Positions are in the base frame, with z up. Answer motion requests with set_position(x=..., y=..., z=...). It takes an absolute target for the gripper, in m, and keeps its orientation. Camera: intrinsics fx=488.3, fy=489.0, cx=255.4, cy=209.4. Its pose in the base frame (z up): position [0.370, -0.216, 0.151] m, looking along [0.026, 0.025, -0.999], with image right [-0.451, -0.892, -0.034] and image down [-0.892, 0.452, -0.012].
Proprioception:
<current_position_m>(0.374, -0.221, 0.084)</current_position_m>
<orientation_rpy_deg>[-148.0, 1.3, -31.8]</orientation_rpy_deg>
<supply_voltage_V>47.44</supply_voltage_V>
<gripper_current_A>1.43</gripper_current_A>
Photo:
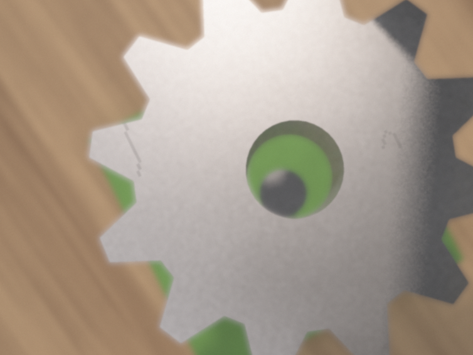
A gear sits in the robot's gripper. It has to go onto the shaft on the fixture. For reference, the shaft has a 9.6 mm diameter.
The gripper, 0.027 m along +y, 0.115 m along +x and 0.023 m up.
set_position(x=0.489, y=-0.194, z=0.107)
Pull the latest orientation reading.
[-148.0, 1.3, -31.8]
